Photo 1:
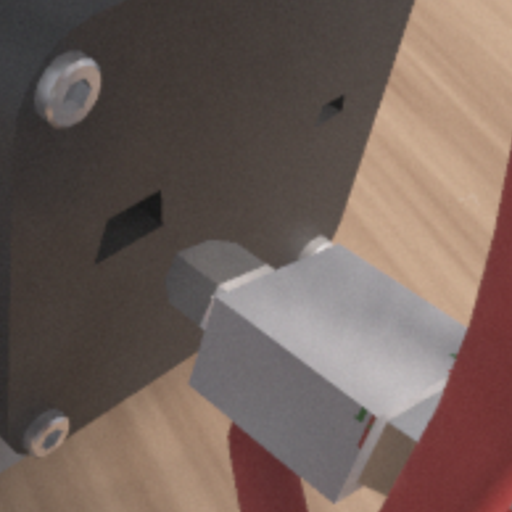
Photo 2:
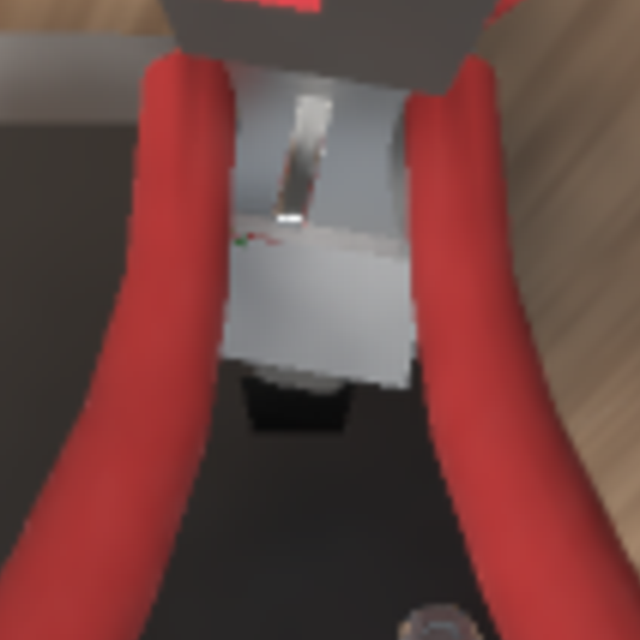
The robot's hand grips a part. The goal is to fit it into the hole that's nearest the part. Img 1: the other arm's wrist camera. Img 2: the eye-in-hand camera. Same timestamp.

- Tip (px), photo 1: [190, 259]
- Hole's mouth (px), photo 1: [131, 225]
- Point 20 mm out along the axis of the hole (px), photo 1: [271, 331]
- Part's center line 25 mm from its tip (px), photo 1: [383, 401]
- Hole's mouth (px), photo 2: [298, 405]
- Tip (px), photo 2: [301, 370]
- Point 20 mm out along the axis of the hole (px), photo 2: [298, 280]
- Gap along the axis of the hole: 8.8 mm
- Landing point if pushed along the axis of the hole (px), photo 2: [301, 422]
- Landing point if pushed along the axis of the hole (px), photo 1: [131, 214]
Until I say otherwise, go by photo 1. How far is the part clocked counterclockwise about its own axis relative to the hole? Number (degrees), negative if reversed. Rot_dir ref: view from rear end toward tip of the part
-10
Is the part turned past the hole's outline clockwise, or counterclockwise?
clockwise
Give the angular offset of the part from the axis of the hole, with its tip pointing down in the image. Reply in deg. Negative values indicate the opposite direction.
+1
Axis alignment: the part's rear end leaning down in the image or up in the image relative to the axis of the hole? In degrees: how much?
Up, 1 deg
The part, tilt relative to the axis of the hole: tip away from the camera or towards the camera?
Away
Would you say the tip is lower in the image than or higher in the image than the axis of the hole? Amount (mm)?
Higher, 0.8 mm
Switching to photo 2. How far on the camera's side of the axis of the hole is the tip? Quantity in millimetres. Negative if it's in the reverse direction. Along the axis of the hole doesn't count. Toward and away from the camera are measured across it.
+1.6
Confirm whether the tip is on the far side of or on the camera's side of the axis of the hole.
Camera's side
